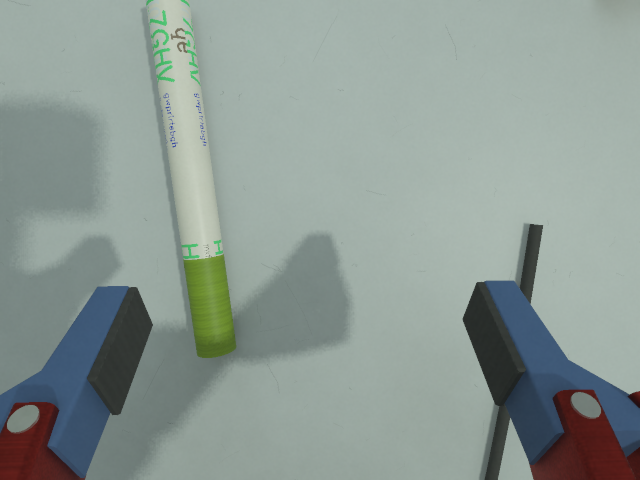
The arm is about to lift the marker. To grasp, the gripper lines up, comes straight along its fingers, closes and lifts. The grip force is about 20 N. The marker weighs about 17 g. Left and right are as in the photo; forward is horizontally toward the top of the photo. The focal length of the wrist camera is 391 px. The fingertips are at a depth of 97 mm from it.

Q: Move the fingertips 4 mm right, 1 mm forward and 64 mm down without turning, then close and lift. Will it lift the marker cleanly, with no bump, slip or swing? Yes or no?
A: No

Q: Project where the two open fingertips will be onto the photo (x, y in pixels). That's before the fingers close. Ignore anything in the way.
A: (220, 262) and (414, 260)

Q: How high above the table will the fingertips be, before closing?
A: 9 mm

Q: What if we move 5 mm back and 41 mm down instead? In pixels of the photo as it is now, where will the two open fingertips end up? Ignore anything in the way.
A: (194, 290) and (421, 287)

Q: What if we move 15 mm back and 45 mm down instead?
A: (198, 313) and (417, 309)

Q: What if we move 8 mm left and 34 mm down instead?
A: (164, 279) and (404, 276)
